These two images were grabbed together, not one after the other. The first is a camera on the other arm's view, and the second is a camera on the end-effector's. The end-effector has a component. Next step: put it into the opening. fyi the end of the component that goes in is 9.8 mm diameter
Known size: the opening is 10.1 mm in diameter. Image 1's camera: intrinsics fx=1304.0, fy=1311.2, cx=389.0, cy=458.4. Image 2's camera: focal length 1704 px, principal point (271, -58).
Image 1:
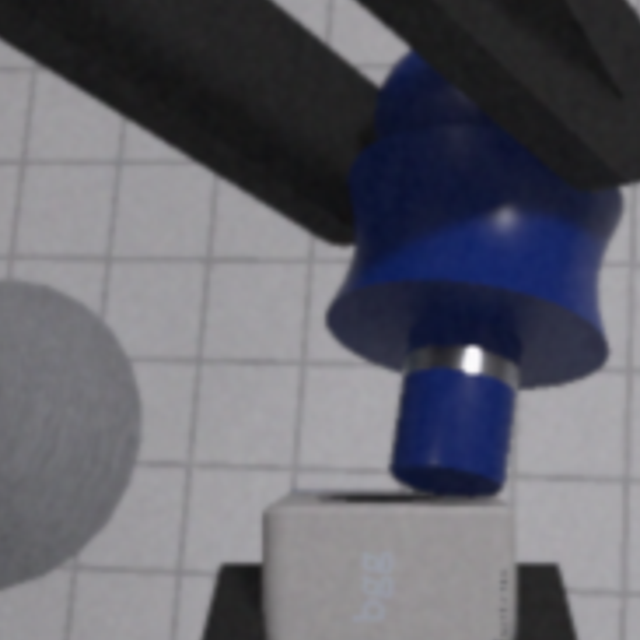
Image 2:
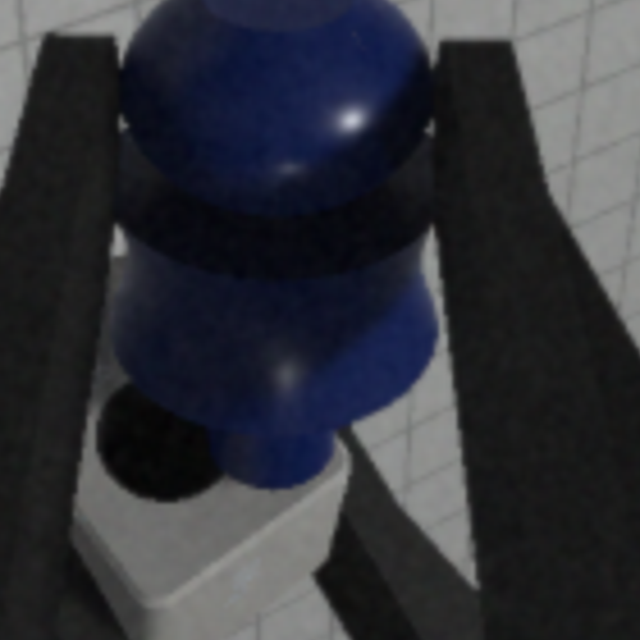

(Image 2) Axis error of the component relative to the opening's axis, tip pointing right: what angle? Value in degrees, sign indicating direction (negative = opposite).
5.8
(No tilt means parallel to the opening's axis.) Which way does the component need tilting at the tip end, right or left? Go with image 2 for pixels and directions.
Left
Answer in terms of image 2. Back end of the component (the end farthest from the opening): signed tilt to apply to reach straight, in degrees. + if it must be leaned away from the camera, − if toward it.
-18.1°
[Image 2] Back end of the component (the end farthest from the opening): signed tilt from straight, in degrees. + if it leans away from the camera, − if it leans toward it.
18.1°
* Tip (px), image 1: (446, 482)
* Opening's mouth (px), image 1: (380, 498)
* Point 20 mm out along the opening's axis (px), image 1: (380, 268)
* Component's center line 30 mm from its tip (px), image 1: (490, 158)
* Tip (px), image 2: (272, 445)
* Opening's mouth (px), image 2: (166, 435)
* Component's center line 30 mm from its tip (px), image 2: (276, 122)
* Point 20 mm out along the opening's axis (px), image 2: (178, 297)
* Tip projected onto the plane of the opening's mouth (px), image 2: (270, 455)
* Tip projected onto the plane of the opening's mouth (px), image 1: (446, 502)
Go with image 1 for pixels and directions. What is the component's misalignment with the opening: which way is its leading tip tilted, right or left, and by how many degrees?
Left, 7.9 degrees
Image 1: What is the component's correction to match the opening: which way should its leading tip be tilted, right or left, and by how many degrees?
Right, 7.9 degrees
